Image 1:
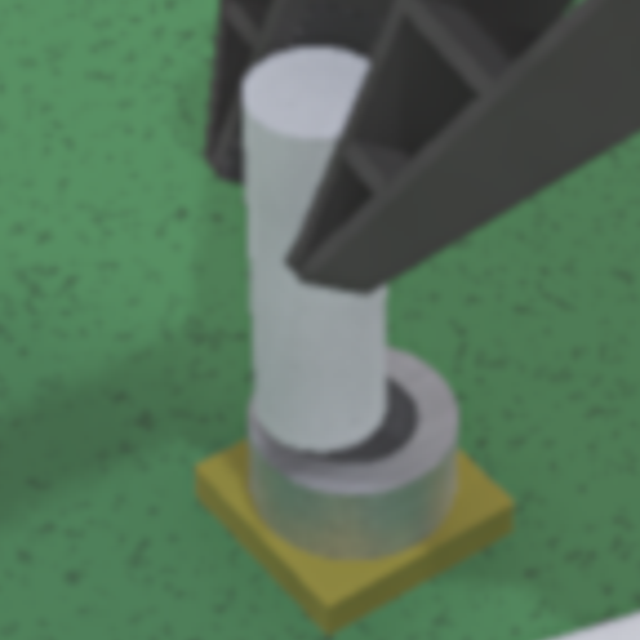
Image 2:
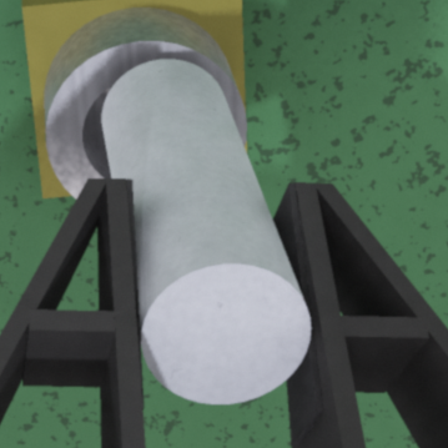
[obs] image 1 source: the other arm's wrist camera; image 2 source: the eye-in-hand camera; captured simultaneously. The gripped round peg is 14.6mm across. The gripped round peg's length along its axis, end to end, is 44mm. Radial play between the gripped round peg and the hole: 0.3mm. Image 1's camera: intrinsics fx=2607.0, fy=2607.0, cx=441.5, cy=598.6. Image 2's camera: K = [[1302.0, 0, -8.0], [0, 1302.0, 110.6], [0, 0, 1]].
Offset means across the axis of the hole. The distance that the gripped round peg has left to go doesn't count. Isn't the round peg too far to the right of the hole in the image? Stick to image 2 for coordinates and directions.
Yes
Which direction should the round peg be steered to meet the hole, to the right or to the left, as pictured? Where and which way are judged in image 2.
It should be steered to the left.
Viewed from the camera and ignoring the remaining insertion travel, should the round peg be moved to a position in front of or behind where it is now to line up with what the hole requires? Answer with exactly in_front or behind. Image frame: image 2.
behind
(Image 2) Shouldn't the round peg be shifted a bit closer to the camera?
No
